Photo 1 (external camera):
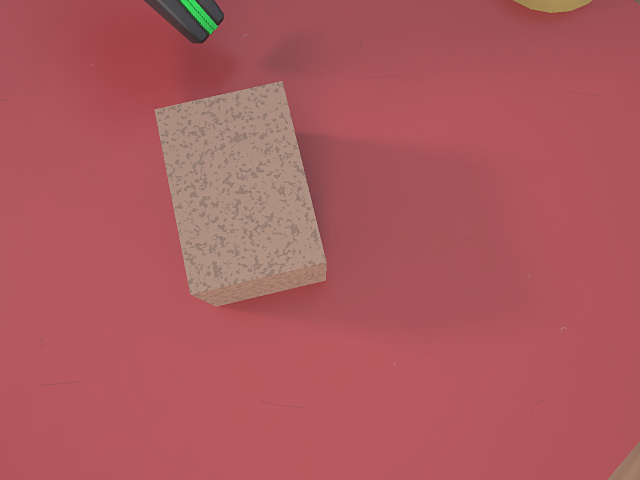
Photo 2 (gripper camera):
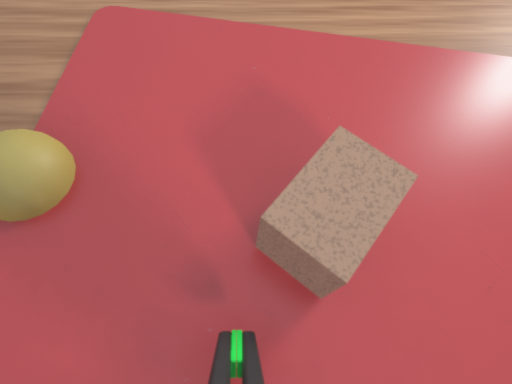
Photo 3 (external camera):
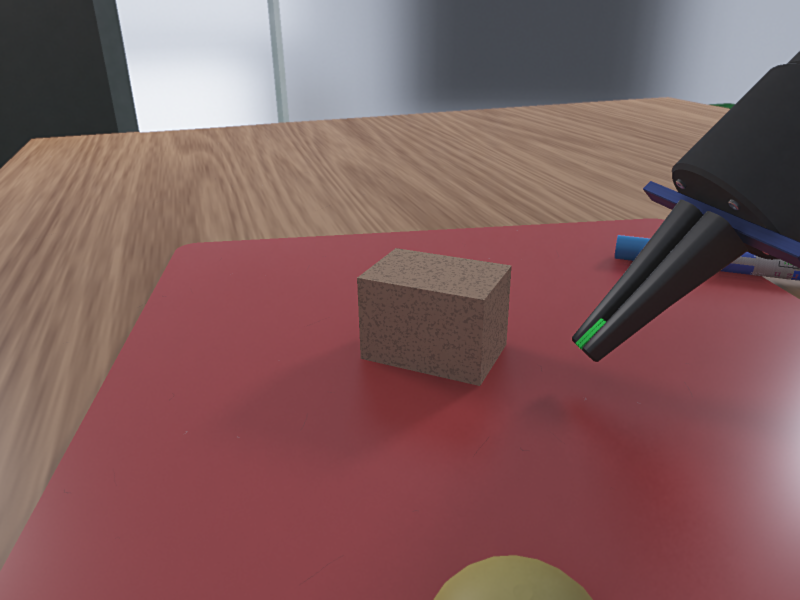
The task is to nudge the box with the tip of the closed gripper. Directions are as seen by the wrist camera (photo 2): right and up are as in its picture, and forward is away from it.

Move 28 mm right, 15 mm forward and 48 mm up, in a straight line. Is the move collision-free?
No.

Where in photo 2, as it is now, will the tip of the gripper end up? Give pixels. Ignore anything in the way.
[296, 224]

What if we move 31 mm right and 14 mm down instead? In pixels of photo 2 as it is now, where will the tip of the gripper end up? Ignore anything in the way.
[307, 370]

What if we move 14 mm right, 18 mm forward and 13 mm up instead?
[267, 294]

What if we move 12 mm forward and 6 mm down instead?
[238, 340]

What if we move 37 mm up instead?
[236, 252]

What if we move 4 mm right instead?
[245, 337]

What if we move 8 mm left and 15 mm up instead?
[219, 303]
